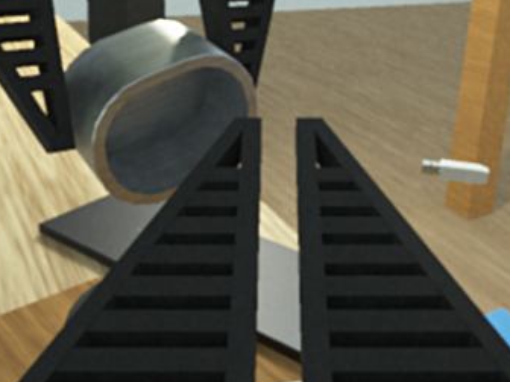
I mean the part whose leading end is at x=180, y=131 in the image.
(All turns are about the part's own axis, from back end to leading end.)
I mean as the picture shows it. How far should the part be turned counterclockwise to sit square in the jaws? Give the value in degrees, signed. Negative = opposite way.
-17
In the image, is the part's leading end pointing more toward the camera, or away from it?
toward
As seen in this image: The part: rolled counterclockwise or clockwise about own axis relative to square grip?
counterclockwise
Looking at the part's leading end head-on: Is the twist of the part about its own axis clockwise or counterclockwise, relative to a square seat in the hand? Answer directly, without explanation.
counterclockwise
